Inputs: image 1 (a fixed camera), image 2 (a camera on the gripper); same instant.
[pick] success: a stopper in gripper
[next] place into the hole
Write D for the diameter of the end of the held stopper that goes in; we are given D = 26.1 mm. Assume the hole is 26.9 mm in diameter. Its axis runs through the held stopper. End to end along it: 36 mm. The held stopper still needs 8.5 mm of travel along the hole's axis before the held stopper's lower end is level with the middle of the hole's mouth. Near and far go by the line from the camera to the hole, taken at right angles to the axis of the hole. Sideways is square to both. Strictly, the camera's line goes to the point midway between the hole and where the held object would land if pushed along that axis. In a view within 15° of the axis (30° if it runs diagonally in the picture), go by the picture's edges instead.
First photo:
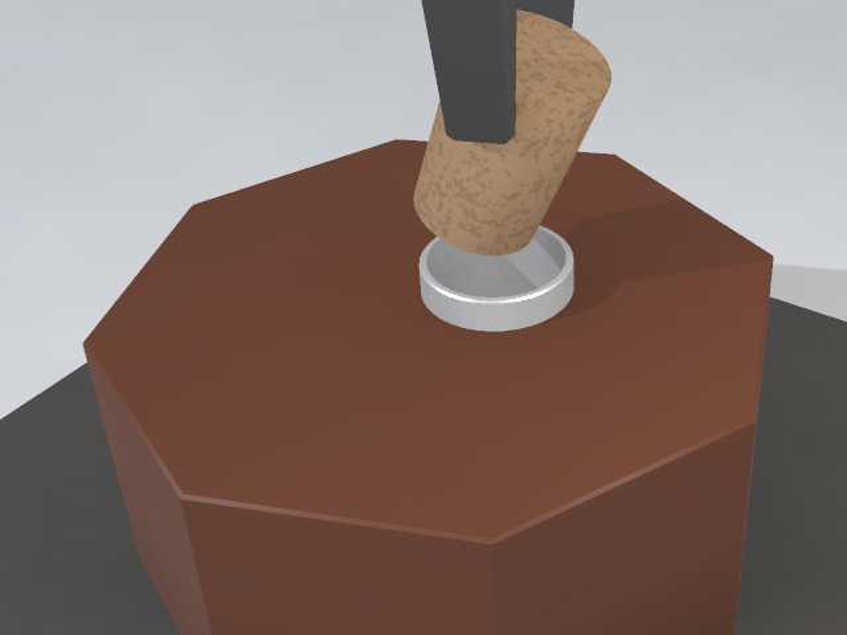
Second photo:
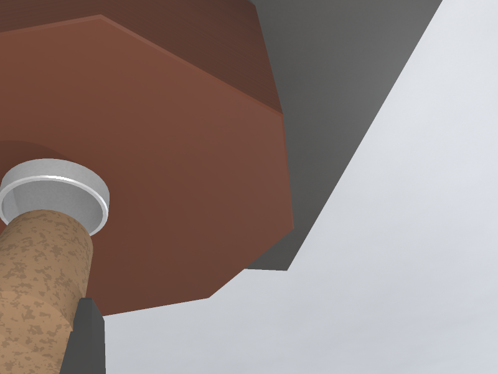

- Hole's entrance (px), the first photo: [495, 258]
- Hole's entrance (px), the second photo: [53, 212]
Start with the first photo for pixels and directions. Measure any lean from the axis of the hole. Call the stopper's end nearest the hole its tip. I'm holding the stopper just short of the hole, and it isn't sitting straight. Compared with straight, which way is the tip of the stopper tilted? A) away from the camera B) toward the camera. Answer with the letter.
A
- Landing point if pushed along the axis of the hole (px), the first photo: [476, 250]
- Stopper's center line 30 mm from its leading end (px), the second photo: [16, 322]
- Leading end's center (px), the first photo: [474, 212]
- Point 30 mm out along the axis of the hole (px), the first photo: [490, 117]
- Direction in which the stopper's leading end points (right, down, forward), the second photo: [-0.12, -0.45, 0.88]
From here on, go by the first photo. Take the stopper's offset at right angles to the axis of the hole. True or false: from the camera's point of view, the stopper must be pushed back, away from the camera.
False
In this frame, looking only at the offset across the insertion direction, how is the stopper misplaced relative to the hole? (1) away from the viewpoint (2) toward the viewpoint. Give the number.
1
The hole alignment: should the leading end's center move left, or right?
Right
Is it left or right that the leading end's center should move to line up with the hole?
Right
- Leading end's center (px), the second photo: [48, 247]
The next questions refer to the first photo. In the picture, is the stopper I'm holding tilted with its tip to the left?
Yes
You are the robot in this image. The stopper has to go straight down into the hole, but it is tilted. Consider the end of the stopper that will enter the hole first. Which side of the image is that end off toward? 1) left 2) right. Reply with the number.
1
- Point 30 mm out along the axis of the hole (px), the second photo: [36, 308]
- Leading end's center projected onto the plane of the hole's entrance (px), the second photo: [52, 223]
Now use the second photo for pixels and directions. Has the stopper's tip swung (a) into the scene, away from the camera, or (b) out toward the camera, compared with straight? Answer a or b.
a
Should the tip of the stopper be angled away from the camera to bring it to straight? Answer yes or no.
no
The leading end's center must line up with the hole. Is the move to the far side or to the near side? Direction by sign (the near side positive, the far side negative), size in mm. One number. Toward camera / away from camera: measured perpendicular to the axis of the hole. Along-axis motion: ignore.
5
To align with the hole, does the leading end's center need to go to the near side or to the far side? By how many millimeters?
Near side, 5 mm
